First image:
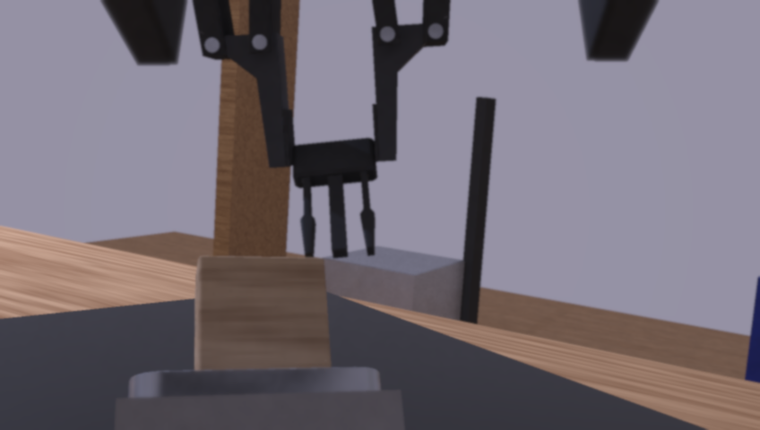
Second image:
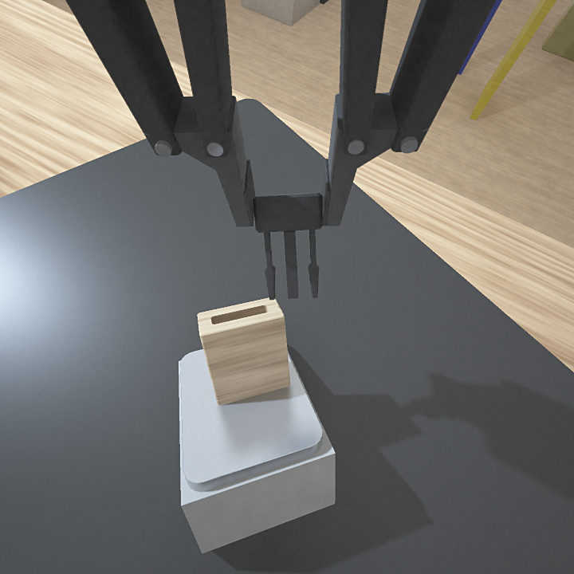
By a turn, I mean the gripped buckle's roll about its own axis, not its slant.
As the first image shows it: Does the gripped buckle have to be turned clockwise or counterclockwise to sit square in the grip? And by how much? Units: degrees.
0°
